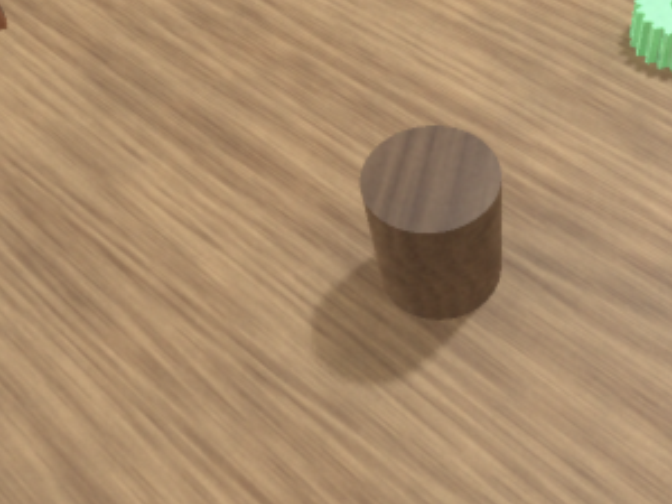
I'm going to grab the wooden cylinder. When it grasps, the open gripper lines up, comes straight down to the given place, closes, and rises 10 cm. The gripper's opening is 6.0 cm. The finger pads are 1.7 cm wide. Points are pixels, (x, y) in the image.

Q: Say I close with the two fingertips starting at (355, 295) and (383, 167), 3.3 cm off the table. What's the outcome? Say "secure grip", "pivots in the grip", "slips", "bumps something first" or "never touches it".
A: slips
